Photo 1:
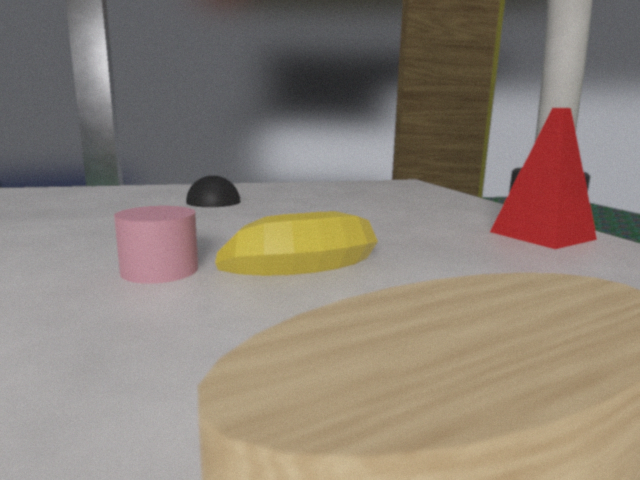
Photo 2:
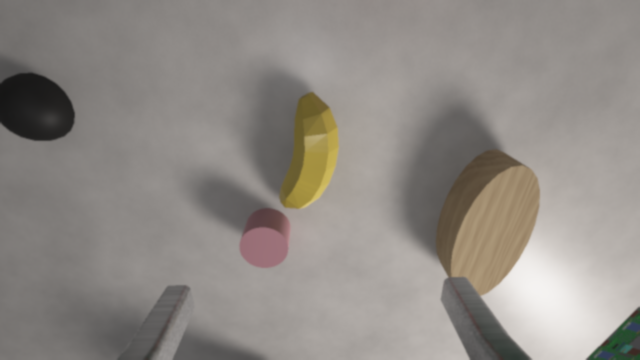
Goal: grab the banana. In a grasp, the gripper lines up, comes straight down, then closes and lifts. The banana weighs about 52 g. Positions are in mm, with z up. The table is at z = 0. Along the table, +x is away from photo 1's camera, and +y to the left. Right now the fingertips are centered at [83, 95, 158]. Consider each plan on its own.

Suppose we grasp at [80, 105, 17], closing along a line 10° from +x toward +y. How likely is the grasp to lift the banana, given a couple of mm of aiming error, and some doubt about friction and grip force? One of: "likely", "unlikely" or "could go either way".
could go either way

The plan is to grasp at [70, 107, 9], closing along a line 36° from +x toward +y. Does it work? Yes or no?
Yes

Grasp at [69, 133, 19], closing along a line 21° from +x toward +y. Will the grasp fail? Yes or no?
Yes

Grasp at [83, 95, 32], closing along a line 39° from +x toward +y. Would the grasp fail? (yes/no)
yes

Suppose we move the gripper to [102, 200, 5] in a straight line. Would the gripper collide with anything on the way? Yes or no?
Yes
